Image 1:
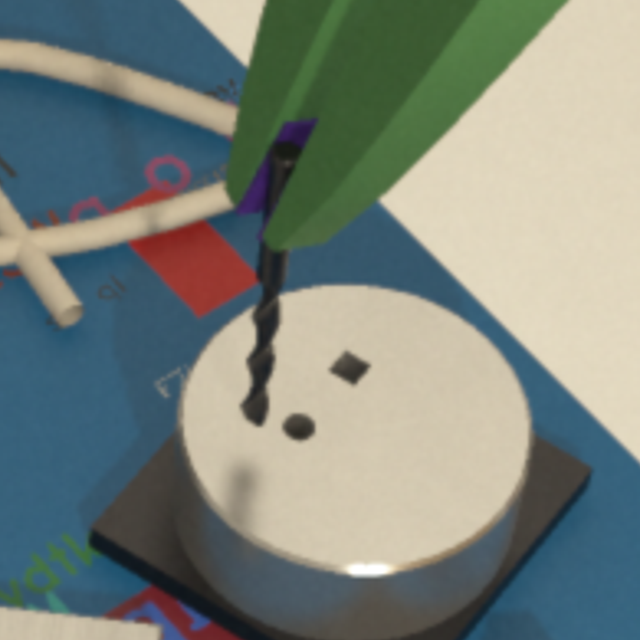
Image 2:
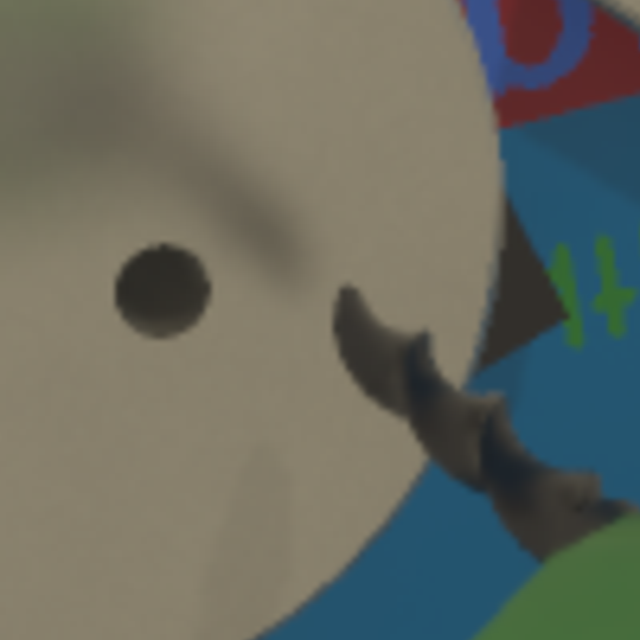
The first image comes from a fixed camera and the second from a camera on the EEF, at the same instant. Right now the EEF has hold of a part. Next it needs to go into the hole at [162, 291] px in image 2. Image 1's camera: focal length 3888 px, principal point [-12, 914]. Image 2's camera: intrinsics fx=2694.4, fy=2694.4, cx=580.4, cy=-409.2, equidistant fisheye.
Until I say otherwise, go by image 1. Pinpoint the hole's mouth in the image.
[299, 427]
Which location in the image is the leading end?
[252, 417]
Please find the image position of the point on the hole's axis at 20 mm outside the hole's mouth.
[309, 356]
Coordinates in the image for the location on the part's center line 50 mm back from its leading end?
[276, 230]
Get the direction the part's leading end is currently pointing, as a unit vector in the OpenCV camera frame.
[-0.02, 0.48, 0.88]
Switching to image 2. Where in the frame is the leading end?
[355, 324]
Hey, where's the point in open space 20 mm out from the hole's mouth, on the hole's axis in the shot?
[246, 389]
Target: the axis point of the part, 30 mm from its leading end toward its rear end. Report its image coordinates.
[538, 490]
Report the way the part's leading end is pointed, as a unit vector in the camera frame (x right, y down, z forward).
[-0.36, -0.01, 0.93]
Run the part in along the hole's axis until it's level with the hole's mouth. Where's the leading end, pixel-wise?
[317, 289]
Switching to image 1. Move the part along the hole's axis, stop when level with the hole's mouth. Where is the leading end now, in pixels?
[249, 444]
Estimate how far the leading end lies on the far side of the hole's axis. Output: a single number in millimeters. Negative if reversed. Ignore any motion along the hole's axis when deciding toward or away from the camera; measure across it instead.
-5
